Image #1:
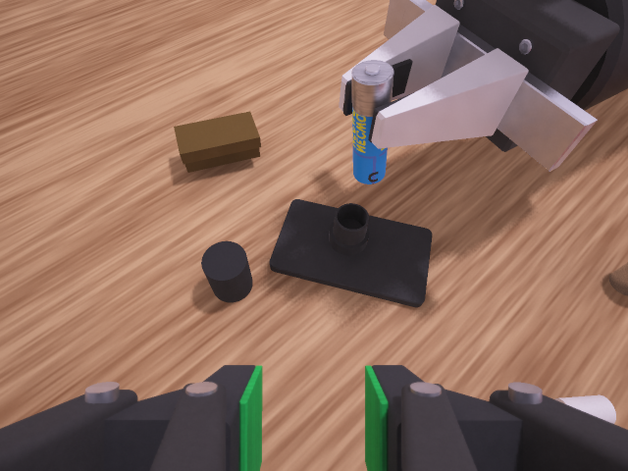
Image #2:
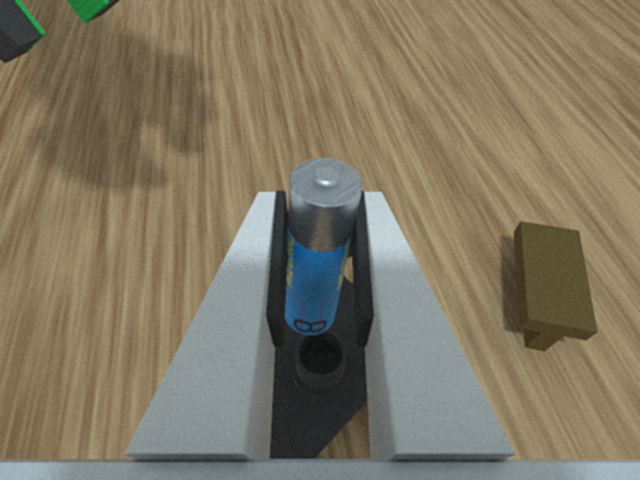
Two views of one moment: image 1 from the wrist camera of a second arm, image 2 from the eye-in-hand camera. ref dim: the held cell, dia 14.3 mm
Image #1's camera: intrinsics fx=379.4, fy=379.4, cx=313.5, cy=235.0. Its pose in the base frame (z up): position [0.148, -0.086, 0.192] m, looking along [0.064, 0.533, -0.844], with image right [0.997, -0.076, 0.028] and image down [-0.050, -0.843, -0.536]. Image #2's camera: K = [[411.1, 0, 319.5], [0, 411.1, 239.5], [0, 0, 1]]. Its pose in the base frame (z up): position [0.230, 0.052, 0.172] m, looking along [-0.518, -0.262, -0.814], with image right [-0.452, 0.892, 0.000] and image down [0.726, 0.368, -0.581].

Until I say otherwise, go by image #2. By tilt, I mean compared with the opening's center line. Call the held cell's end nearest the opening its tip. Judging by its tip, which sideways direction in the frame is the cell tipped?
Left

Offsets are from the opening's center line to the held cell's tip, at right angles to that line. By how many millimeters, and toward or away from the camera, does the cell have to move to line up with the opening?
1.9 mm away from the camera.

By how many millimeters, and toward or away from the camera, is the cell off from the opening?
1.9 mm toward the camera.

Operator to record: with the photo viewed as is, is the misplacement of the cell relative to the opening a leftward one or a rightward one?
Leftward

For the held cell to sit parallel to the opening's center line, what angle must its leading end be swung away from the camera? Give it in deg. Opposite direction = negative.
+5

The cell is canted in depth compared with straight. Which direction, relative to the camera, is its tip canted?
Toward the camera

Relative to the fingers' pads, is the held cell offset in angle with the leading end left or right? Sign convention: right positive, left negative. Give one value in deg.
-5
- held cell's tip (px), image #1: (369, 172)
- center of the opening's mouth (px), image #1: (352, 216)
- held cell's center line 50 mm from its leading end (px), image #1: (372, 71)
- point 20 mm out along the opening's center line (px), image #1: (356, 193)
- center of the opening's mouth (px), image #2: (320, 352)
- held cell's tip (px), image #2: (309, 313)
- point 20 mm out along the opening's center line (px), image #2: (320, 330)
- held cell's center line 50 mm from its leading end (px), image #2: (326, 179)
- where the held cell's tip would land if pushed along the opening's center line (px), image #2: (311, 357)
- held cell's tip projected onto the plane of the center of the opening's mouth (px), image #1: (358, 219)

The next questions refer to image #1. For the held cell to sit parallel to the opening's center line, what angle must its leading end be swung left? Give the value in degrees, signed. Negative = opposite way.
+7

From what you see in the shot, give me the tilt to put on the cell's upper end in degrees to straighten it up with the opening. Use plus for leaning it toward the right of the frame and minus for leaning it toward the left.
7°
